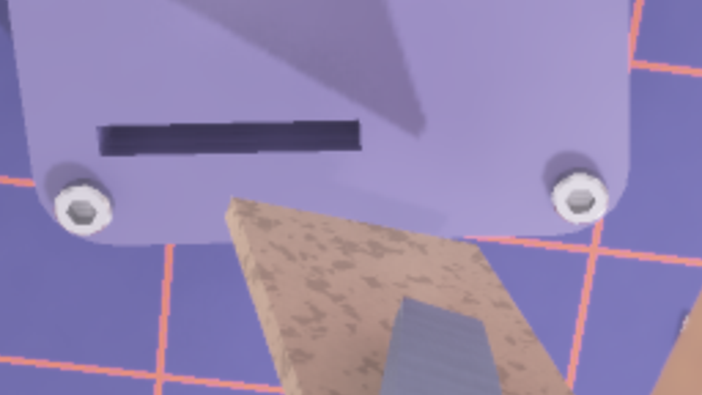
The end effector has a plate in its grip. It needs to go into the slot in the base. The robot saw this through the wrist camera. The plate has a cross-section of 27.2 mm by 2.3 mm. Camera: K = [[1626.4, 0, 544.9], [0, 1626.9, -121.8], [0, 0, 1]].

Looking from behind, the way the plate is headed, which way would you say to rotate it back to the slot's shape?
Counterclockwise.
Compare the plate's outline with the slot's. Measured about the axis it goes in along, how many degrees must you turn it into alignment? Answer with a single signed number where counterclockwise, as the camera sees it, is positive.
+22 degrees
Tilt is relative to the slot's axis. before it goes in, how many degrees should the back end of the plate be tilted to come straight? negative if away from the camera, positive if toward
-11°
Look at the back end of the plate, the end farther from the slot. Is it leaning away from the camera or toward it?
Toward it
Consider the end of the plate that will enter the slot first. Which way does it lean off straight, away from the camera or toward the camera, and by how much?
Away from the camera, 11°
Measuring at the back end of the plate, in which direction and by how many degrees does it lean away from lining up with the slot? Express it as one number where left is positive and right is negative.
-16°
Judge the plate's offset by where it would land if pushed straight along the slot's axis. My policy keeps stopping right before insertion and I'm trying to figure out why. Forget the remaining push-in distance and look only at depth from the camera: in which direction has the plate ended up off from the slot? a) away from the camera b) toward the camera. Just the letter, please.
a
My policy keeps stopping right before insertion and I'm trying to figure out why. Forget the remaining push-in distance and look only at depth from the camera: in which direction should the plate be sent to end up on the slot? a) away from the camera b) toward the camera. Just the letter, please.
b
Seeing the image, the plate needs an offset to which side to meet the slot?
The left
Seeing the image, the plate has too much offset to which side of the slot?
The right
